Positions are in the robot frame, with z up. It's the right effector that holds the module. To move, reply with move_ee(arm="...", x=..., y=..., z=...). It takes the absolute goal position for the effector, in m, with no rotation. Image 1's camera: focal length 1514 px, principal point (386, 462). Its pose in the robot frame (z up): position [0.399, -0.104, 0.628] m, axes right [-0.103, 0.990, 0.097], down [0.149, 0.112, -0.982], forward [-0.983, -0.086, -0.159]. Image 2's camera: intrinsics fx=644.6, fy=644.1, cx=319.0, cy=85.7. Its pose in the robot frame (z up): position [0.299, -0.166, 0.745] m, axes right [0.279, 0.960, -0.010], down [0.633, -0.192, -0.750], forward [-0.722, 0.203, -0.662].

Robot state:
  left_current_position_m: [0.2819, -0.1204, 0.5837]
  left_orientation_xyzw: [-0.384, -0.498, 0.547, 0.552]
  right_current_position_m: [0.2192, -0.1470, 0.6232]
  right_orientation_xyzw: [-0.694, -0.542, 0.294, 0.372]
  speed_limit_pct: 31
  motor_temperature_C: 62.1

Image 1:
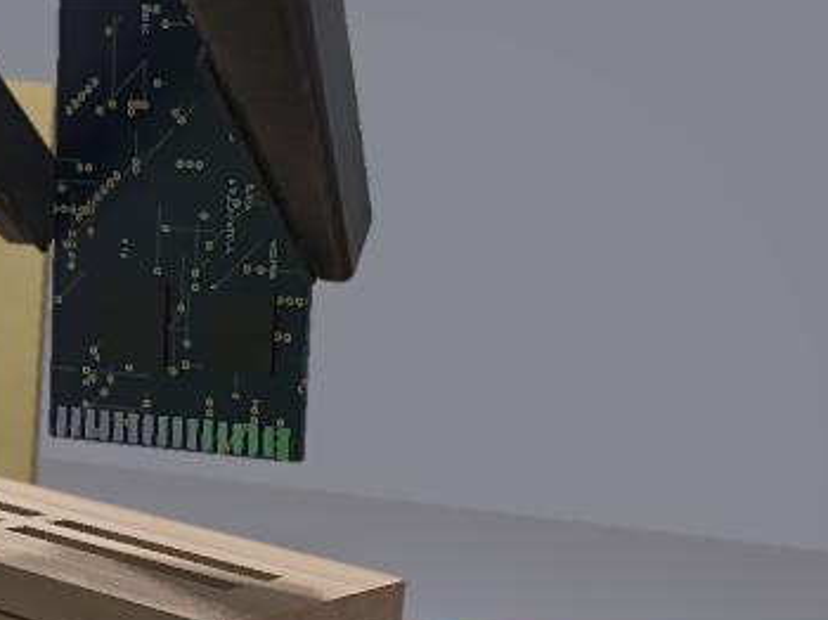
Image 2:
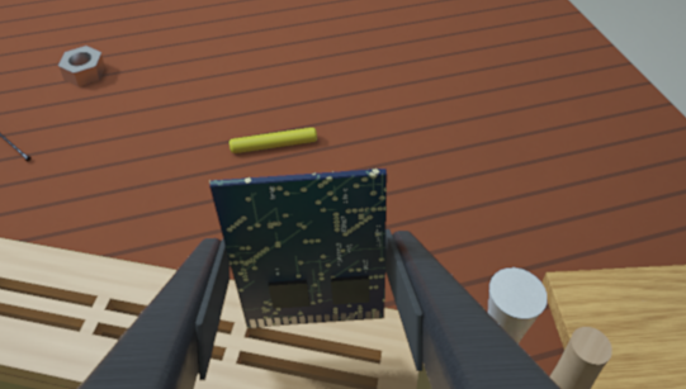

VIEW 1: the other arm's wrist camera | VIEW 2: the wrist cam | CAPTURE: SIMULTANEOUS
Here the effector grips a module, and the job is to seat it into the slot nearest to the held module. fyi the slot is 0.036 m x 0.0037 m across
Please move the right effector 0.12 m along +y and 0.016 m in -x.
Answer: move_ee(arm="right", x=0.2032, y=-0.0270, z=0.6232)
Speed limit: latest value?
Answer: 31%
